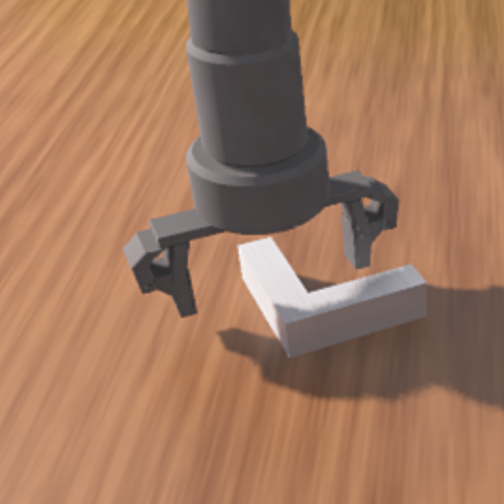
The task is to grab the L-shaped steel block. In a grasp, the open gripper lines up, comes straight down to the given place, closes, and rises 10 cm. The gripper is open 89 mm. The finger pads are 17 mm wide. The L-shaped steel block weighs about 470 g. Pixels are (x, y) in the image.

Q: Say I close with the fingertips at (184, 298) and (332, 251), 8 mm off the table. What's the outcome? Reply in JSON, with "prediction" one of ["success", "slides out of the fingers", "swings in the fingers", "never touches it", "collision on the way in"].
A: {"prediction": "success"}
